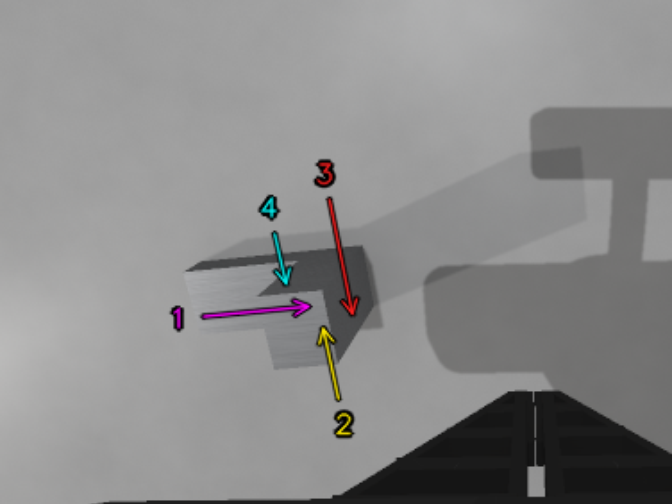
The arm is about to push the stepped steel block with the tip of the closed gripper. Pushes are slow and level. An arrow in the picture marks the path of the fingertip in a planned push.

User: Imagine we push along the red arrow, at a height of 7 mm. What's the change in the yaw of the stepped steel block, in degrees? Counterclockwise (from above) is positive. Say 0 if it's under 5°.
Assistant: -39
